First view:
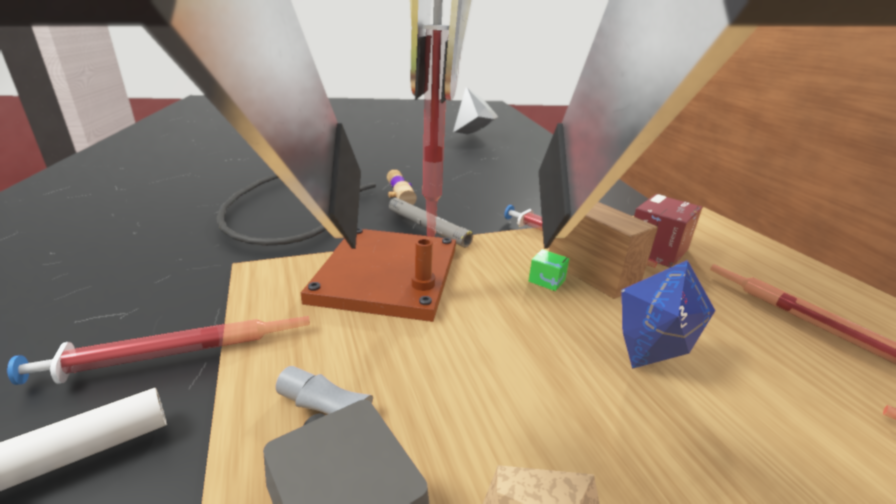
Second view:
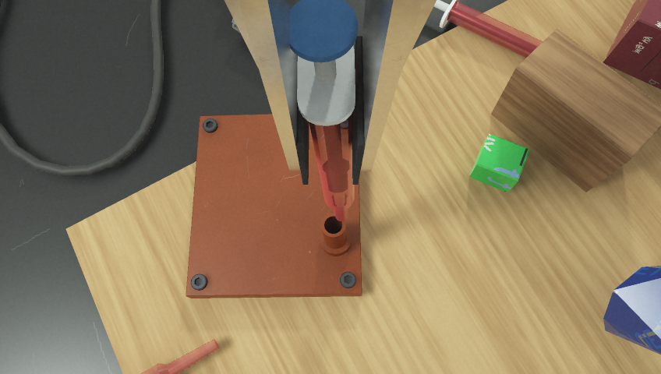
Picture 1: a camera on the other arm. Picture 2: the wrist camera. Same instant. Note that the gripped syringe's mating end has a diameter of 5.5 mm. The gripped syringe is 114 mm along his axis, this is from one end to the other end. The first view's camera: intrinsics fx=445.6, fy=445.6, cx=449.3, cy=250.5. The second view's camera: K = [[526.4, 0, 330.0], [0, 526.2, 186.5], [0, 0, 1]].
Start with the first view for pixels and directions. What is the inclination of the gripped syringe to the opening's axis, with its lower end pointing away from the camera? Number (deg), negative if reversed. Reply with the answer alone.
0
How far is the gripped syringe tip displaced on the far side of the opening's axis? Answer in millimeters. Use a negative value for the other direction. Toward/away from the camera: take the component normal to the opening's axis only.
2.1
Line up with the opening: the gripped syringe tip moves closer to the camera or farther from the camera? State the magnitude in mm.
Closer, 2.1 mm
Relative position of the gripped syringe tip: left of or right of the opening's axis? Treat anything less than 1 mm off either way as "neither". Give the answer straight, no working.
Right
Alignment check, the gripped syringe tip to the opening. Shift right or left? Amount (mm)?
Left, 3.5 mm
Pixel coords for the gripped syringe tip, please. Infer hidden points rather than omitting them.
[430, 235]
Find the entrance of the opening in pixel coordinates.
[424, 241]
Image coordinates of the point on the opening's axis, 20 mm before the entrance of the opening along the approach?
[424, 206]
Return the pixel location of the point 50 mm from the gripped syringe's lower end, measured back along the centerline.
[433, 141]
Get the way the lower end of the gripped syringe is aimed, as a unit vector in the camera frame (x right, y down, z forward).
[-0.05, 0.88, 0.47]
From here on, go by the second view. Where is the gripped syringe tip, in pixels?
[341, 215]
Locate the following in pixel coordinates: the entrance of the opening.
[333, 224]
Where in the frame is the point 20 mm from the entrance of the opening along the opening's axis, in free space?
[330, 210]
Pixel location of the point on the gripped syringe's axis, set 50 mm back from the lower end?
[336, 167]
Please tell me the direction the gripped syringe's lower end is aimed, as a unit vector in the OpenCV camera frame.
[0.05, 0.31, 0.95]
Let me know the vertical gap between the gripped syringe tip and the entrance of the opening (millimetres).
2.9 mm
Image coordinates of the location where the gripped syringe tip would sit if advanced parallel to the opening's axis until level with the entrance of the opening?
[341, 217]
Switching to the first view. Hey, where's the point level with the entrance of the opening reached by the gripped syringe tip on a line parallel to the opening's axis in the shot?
[430, 240]
